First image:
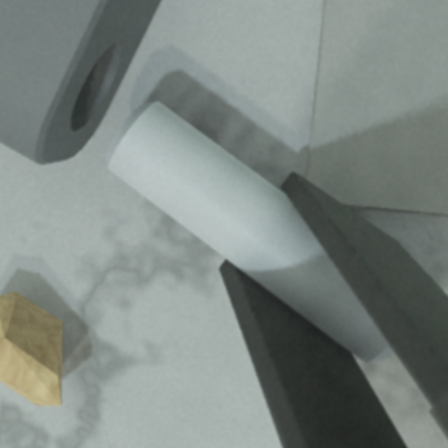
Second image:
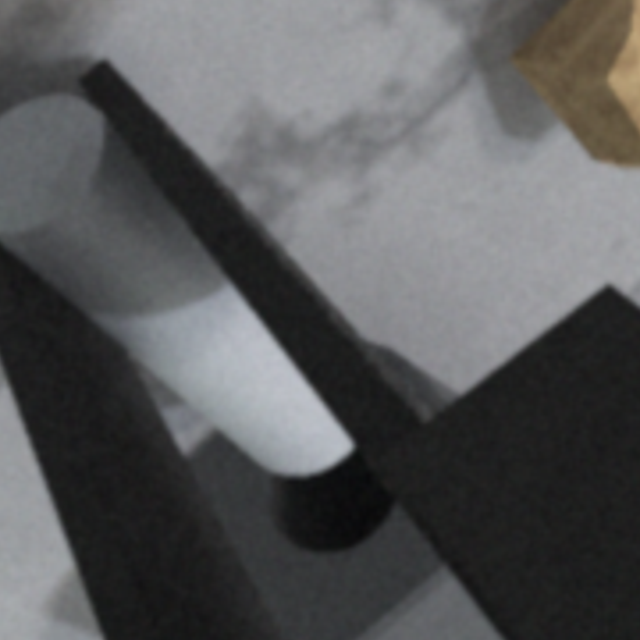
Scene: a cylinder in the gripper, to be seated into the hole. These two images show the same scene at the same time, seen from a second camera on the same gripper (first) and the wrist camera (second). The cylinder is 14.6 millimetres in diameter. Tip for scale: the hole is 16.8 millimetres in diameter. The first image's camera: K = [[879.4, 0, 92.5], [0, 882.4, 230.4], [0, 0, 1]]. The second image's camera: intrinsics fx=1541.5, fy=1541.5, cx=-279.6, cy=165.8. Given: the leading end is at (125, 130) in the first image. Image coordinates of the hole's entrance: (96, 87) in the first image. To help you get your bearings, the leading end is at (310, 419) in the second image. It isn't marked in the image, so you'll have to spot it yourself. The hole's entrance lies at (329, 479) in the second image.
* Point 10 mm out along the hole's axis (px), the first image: (146, 114)
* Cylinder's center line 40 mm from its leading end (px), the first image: (314, 270)
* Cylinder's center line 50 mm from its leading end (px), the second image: (65, 193)
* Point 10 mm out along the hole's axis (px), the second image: (279, 451)
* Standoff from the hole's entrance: 7.6 mm
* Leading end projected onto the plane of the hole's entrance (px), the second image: (347, 441)
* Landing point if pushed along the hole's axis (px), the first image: (88, 109)
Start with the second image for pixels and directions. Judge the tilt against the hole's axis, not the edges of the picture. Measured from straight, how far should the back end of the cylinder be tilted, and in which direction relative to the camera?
3°, away from the camera
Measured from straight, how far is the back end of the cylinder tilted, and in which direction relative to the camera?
3°, toward the camera
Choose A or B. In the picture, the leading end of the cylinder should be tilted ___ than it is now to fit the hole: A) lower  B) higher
B
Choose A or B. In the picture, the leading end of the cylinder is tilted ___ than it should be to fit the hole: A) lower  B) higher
A
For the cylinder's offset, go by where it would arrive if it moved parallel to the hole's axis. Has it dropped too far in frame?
No
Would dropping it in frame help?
Yes
